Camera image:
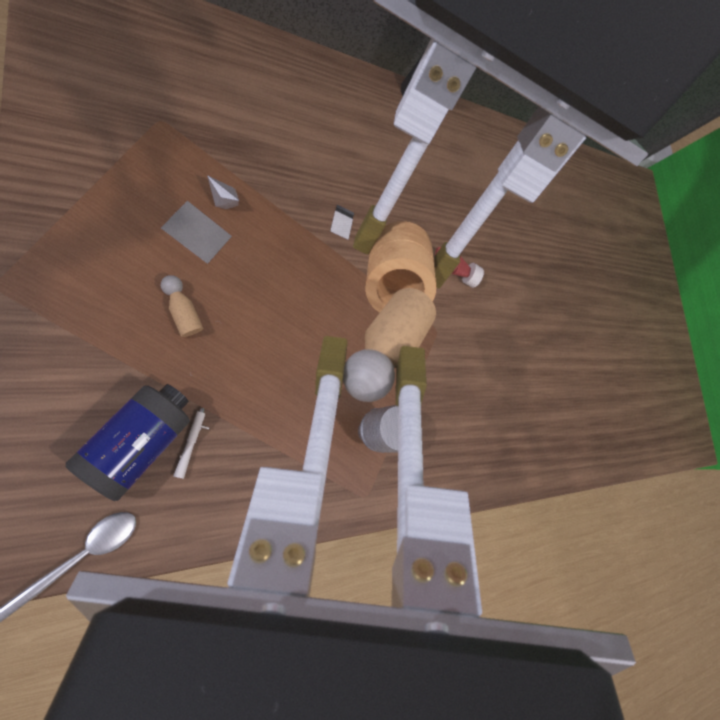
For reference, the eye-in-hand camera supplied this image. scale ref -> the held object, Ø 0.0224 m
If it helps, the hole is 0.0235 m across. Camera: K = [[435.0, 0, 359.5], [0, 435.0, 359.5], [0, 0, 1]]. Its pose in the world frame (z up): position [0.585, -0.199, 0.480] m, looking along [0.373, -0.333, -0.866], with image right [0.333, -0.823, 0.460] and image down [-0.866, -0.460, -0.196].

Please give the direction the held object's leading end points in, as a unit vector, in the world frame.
[0.90, -0.31, -0.30]
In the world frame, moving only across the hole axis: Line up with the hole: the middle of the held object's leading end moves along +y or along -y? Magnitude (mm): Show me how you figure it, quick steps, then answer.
Move right ≈ -5.7 mm, along [0.30, -0.78, 0.55]
Move to the far side ≈ -1.1 mm, along [-0.37, -0.63, -0.68]
y: -5.7 × -0.78 + -1.1 × -0.63 = 5.1 mm
So: +y, 5.1 mm
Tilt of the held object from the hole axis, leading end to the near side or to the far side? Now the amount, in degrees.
far side, 4°
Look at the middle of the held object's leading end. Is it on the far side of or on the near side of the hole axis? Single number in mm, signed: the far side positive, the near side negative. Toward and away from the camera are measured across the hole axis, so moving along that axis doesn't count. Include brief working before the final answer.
Leading end at [412, 309], hole at [400, 289]
Gap along the axis ≈ 14.9 mm
Pushed straight in, it lands at [412, 291]
Its miss has a component of 2.0 px to the far side
Scale that way ≈ 1.74 px/mm
Offset = 2.0 / 1.74 = 1.1 mm
So: 1.1
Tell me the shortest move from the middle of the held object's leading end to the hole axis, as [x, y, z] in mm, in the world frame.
[-1.3, 5.2, -2.4]
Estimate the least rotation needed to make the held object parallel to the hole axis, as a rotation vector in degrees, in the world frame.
[9, 9, 16]
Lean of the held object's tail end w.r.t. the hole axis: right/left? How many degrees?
left, 20°
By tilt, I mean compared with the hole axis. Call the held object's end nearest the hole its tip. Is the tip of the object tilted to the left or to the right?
The tip is tilted to the right.
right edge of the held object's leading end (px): [435, 313]
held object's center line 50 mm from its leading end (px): [369, 373]
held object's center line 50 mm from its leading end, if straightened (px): [414, 386]
